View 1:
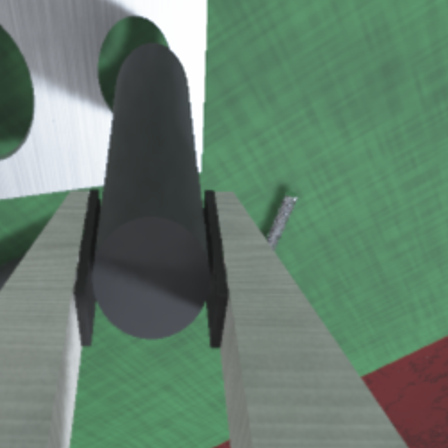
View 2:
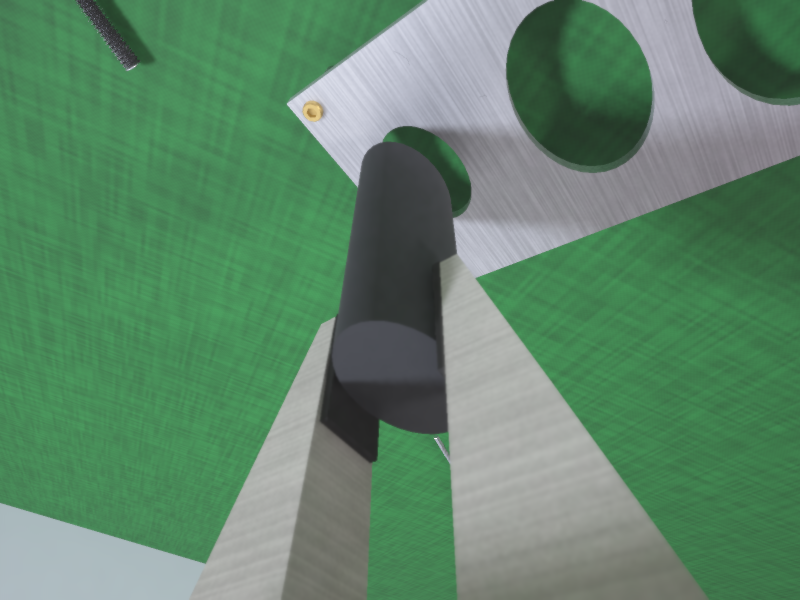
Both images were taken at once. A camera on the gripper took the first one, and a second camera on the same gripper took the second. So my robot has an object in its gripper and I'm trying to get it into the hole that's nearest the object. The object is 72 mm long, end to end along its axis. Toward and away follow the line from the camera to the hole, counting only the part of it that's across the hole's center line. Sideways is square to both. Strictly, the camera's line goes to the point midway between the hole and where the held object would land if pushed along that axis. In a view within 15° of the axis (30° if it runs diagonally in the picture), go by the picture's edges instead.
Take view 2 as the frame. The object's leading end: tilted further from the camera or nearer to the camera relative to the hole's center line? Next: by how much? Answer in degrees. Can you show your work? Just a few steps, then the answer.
If it were straight, the object would be seen about 37° from end-on
It's seen about 28° from end-on
Its tail end leans 37 - 28 = 9° nearer to the camera, so its leading end points further from the camera
=> further, 9°
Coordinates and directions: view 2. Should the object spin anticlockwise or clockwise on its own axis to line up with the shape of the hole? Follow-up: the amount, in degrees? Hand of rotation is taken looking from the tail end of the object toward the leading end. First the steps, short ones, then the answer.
Across its leading end, its midline runs from [376, 210] to [439, 173]
Matched to the hole, that would run from [377, 211] to [438, 172]
So it's rolled about 2° clockwise
=> anticlockwise, 2°
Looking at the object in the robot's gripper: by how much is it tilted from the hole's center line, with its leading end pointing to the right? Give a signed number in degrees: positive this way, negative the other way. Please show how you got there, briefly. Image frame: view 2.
Leading end at [407, 192]
50 mm back along its center line: [406, 306]
If it were straight, that would be at [373, 324]
The difference has a component of 27.9 px to the right
At about 4.59 px/mm, that's 27.9 / 4.59 = 6.1 mm
Its tail end leans asin(6.1 / 50) = 7° that way, so its leading end points to the left
=> -7
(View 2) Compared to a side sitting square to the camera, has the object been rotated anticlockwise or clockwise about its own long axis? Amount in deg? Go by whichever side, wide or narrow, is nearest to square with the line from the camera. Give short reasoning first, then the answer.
Across its leading end, its midline runs from [376, 210] to [439, 173]
Square to the camera, that would run from [369, 192] to [444, 192]
So it's rolled about 33° anticlockwise
=> anticlockwise, 33°
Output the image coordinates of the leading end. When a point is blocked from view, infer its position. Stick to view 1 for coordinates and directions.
[152, 98]
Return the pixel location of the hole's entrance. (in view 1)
[136, 73]
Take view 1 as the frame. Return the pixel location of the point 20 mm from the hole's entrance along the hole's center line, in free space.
[148, 104]
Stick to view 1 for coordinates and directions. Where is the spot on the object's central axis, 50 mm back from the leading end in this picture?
[151, 209]
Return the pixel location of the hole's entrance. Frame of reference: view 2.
[426, 175]
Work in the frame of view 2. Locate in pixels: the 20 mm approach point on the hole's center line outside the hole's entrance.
[417, 217]
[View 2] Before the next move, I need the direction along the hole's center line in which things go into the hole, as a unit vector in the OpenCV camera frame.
[0.16, -0.73, 0.67]
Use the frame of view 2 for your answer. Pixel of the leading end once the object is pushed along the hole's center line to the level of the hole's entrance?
[412, 171]
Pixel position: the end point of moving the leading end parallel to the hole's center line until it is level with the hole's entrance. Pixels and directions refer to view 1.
[145, 82]
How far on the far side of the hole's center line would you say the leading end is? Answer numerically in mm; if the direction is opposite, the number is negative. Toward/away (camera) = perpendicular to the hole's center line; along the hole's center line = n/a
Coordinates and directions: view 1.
+4.0
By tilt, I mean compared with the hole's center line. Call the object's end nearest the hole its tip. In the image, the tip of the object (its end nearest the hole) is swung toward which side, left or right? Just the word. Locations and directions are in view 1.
right
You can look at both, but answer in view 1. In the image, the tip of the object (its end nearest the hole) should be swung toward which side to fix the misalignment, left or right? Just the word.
left
